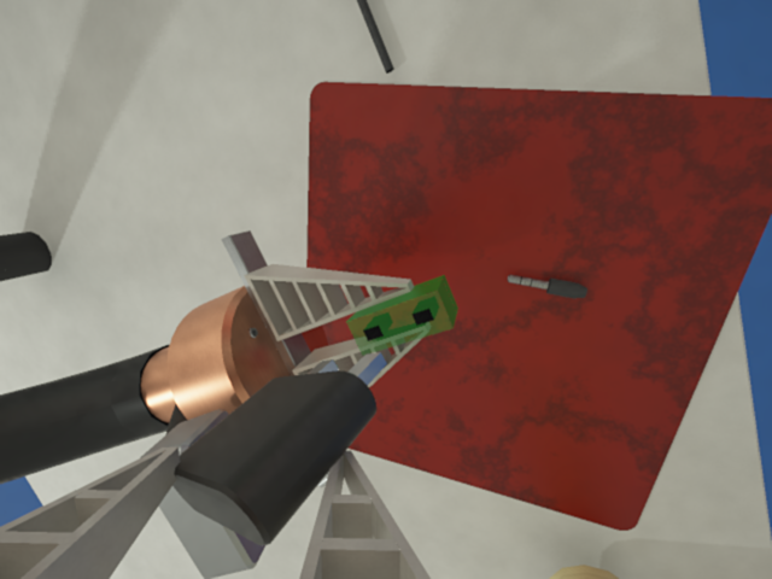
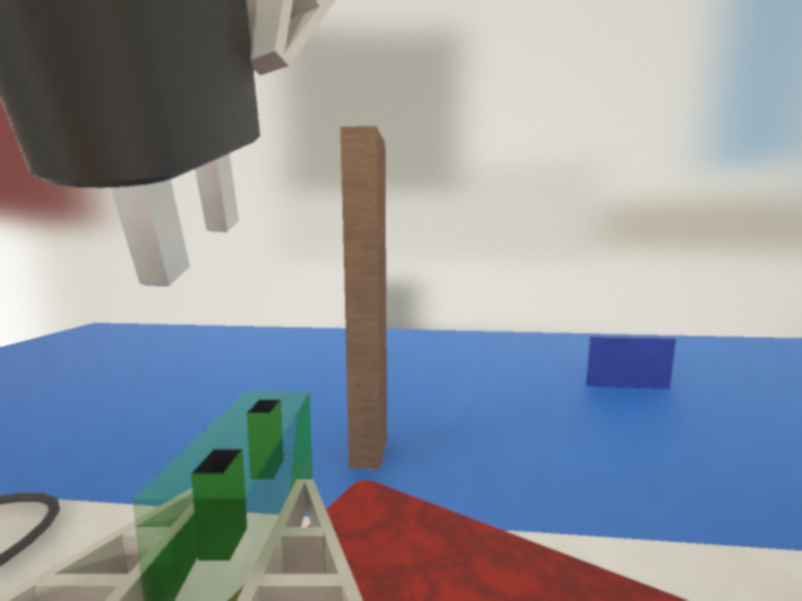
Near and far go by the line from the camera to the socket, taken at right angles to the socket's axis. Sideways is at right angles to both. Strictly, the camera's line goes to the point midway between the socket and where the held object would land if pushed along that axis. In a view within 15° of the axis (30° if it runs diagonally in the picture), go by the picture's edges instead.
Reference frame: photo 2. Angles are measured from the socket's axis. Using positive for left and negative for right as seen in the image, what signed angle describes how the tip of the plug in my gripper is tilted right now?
-5°
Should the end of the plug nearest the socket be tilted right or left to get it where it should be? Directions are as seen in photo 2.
left
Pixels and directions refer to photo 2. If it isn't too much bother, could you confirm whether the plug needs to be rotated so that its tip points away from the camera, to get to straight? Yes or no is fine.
No
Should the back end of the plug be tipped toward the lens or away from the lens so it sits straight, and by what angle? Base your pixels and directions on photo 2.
Away from the lens, 21°
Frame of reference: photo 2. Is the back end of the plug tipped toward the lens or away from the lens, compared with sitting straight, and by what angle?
Toward the lens, 21°
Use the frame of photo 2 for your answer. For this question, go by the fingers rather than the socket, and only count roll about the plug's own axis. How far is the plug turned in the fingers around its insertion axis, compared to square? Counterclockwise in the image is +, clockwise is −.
33°
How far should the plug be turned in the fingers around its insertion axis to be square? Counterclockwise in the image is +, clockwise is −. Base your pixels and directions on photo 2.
-33°
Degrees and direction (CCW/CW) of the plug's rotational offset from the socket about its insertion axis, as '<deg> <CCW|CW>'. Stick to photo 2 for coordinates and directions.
2 CCW
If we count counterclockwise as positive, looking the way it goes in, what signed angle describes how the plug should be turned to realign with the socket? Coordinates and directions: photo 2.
-2°
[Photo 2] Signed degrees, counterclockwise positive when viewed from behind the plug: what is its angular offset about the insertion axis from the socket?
+2
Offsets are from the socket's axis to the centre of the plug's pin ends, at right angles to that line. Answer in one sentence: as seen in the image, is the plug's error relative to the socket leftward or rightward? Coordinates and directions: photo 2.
Its error is leftward.
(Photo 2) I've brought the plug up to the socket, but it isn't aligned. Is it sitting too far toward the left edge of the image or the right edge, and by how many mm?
The left edge, 5 mm
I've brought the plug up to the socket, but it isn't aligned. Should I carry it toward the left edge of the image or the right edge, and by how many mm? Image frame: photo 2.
The right edge, 5 mm
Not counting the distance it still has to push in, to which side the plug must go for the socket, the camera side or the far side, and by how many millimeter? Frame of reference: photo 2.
To the far side, 3 mm.
